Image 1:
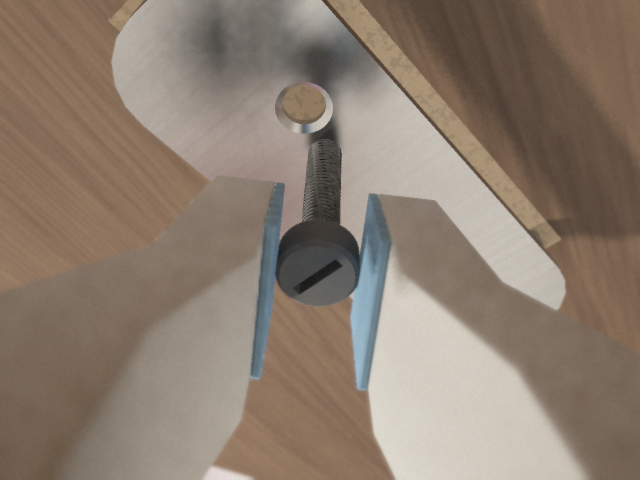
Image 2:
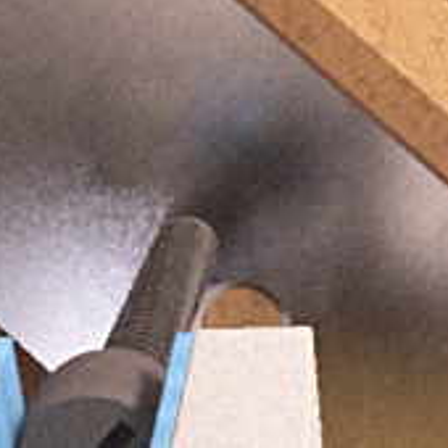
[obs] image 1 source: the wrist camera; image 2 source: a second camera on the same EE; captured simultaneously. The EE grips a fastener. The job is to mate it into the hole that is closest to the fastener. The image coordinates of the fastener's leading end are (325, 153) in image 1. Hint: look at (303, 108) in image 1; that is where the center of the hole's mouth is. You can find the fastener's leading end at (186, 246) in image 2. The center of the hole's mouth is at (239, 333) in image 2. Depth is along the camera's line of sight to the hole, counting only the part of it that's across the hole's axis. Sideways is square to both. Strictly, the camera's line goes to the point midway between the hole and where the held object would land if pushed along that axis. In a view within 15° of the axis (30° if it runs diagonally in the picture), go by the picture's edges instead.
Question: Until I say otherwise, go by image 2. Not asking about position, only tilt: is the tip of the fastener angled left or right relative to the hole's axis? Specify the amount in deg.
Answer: left, 5°

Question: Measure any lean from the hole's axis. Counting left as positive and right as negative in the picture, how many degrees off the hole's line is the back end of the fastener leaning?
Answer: -5°

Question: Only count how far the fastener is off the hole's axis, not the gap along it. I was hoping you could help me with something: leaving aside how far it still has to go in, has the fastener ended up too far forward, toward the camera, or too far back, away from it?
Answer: forward

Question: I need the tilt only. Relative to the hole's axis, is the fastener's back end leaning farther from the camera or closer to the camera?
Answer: farther

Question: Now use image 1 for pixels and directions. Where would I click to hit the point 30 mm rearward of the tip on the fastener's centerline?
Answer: (318, 255)

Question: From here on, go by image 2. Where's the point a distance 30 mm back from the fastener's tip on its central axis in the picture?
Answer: (109, 428)

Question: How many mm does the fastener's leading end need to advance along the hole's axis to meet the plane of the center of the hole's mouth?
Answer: 0.4 mm

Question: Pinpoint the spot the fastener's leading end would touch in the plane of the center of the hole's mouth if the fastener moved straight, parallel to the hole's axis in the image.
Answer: (187, 245)

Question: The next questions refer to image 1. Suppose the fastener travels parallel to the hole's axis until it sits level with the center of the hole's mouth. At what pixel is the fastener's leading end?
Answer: (325, 151)
